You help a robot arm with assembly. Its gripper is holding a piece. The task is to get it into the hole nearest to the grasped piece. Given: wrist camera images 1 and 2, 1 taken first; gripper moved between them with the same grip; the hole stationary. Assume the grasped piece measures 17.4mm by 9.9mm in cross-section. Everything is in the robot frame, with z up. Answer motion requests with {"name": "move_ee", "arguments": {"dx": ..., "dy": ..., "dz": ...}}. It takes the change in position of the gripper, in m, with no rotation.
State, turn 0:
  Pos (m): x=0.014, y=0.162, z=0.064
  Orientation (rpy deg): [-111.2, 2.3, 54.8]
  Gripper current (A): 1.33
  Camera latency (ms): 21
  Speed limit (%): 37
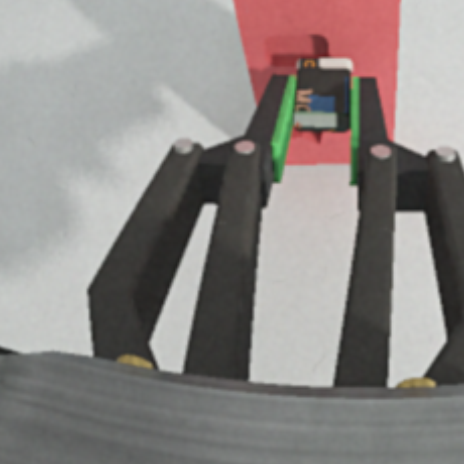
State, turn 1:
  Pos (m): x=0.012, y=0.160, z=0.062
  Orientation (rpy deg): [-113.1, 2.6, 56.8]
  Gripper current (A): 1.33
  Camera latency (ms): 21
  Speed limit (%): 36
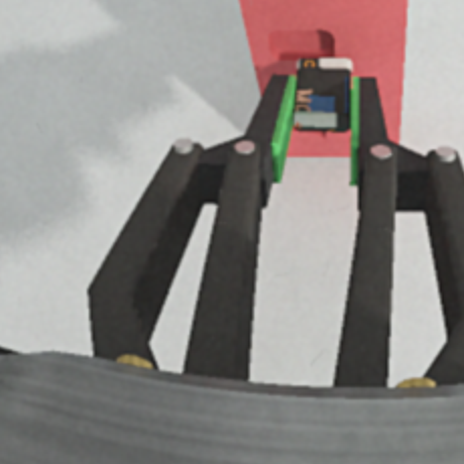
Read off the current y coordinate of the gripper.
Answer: 0.160 m
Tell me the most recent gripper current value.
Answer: 1.33 A
